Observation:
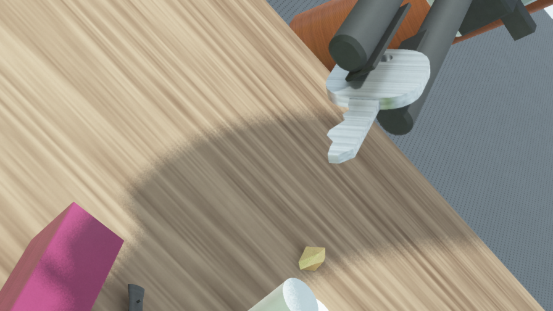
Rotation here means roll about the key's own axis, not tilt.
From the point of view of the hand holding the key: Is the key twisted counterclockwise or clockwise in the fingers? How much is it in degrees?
28.6 deg counterclockwise
